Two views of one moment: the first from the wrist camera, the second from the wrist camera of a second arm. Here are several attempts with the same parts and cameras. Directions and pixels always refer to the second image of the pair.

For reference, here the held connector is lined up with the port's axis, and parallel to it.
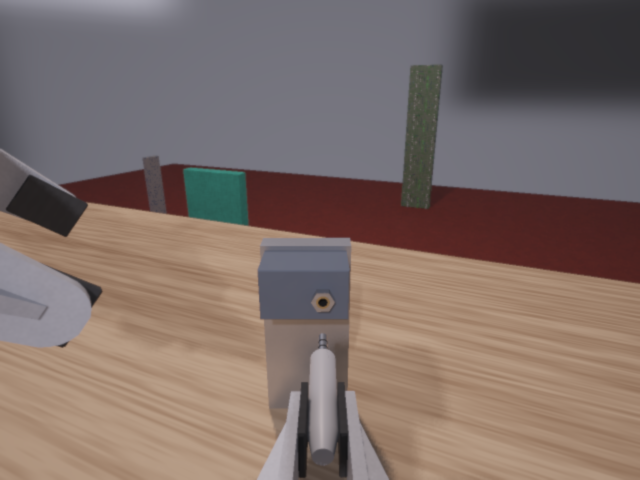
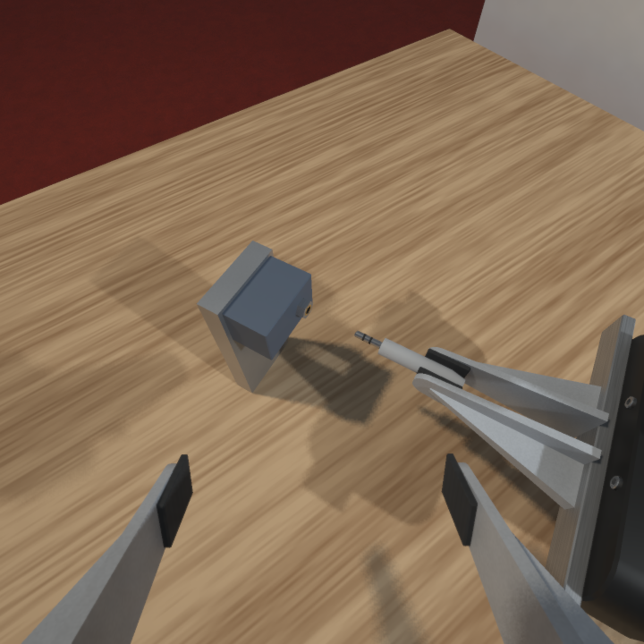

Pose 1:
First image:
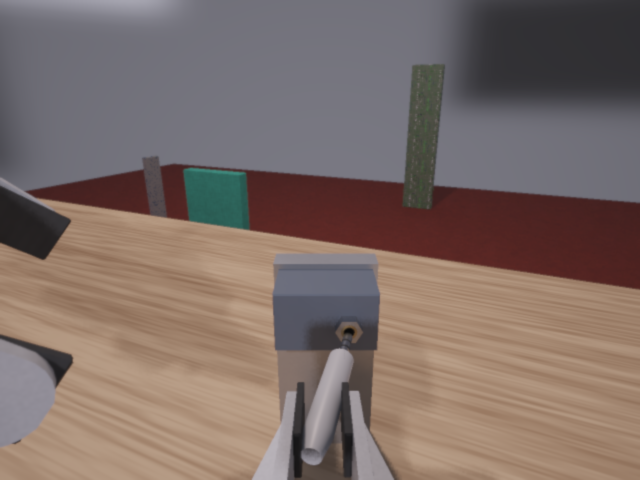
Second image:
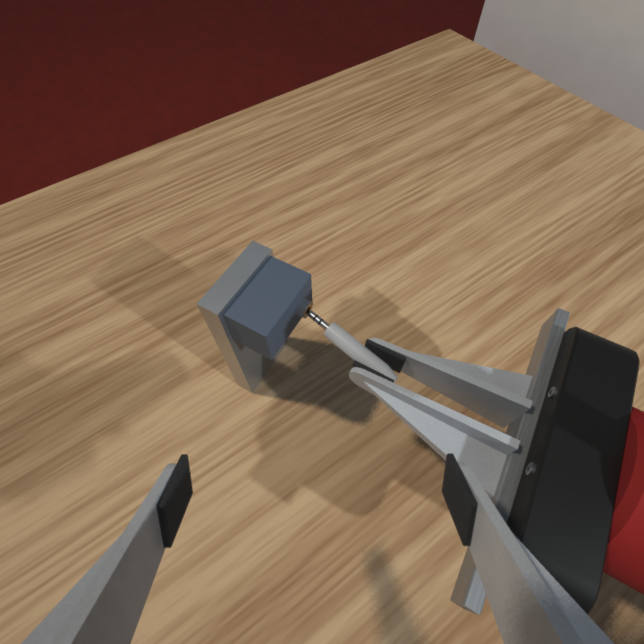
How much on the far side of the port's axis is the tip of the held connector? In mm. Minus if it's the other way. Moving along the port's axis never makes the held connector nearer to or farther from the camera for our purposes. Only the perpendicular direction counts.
+0.9

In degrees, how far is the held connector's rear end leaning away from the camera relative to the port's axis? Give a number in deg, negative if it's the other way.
-5

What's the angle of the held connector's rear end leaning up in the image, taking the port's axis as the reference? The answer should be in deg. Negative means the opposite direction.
-12

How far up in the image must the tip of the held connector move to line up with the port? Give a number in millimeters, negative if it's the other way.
+0.9
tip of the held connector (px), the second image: (309, 312)

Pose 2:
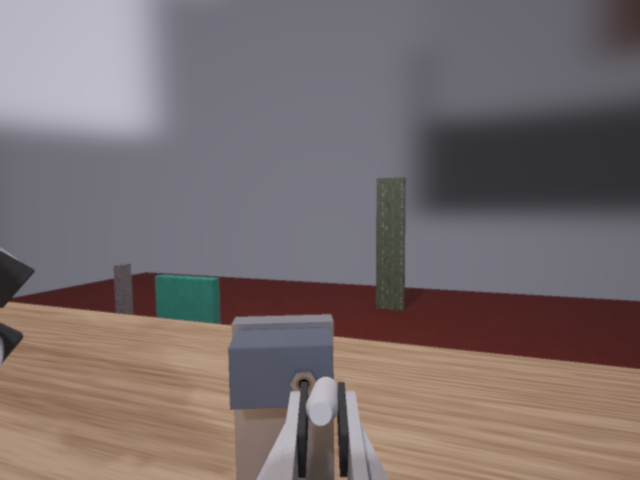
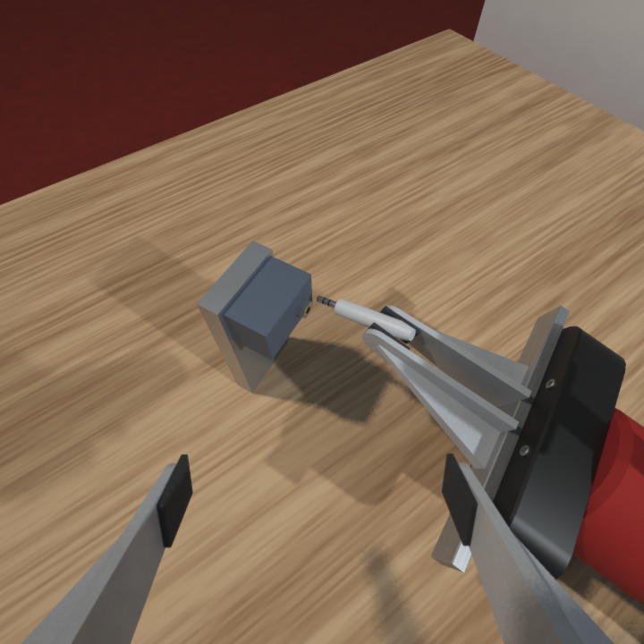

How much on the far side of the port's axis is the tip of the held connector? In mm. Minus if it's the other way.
+4.5

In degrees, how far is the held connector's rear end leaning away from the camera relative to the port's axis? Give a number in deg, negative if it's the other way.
-18

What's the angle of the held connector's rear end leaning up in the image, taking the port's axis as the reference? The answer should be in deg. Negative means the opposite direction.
+3

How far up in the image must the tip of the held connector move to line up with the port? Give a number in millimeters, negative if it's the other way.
-7.6
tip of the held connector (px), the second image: (317, 298)

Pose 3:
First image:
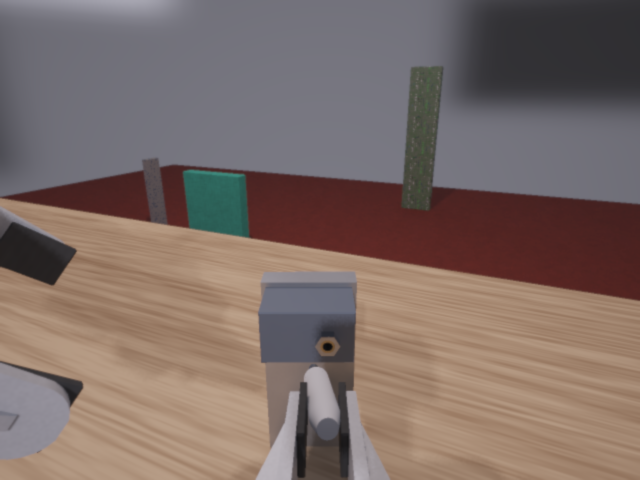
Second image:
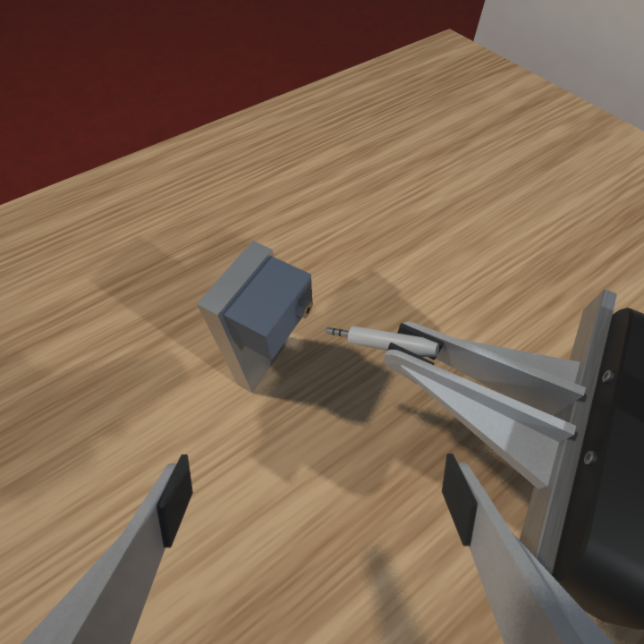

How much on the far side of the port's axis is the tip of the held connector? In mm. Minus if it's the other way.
-2.5

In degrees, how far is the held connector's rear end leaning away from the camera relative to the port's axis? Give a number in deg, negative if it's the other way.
-17

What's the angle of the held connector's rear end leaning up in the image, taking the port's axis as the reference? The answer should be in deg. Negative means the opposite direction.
+14

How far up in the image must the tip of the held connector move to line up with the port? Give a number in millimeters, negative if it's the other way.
+4.9
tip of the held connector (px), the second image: (326, 330)

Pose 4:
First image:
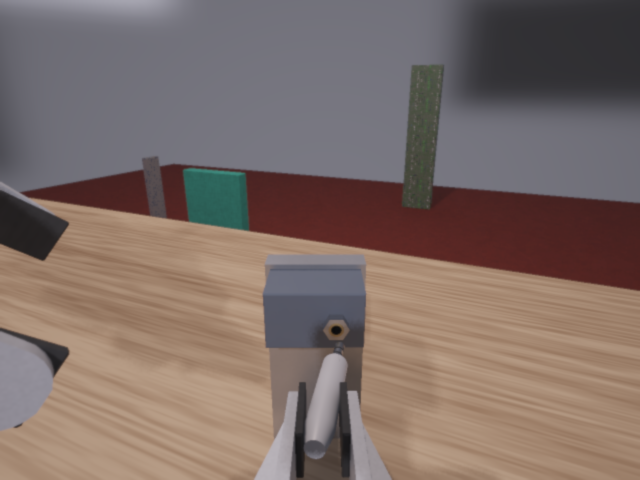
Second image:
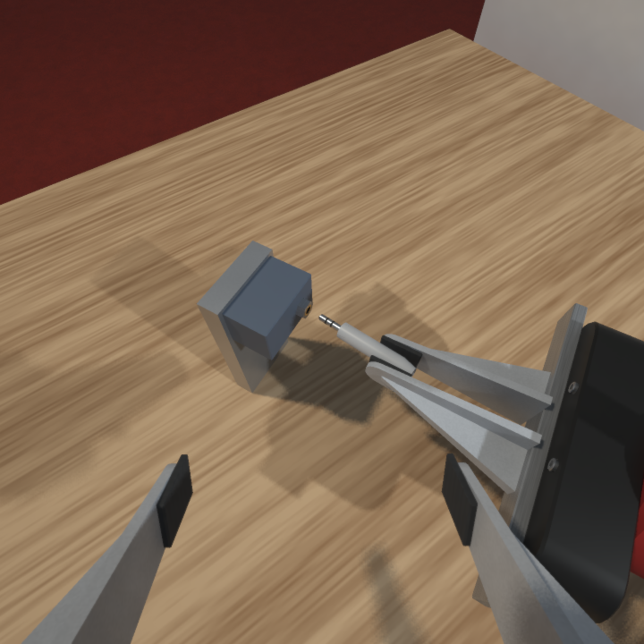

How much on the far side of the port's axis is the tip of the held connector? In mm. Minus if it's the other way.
+2.9

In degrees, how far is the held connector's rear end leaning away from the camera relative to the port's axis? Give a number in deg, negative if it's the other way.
-9

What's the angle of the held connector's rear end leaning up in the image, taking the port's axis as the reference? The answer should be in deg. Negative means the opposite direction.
-5

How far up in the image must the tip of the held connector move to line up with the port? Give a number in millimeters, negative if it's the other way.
+0.2
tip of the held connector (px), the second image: (320, 316)

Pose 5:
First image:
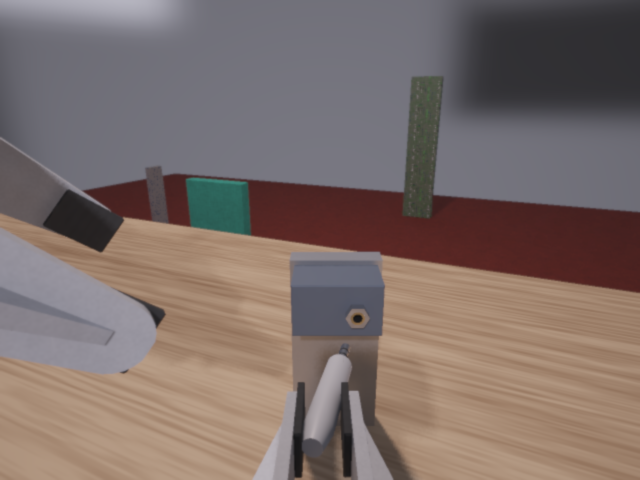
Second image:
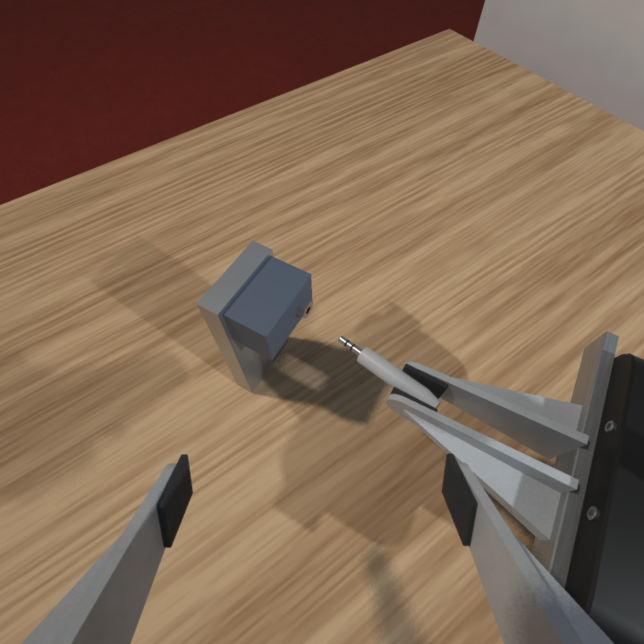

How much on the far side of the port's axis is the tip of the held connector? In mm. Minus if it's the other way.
-2.9

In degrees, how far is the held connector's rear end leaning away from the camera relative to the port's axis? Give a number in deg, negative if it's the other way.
-10

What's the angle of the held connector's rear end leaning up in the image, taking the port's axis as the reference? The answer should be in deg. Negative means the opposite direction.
-8

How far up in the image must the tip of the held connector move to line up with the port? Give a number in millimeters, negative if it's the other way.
+5.5
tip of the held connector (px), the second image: (339, 338)
